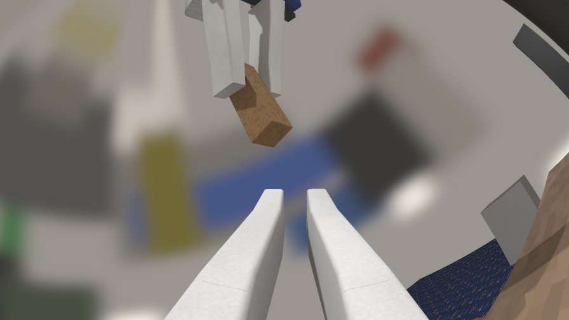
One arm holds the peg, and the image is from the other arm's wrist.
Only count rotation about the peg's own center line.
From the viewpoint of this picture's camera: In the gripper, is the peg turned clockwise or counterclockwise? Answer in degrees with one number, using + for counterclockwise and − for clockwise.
-8
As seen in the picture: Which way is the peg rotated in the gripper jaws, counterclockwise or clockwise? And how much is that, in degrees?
clockwise, 8°
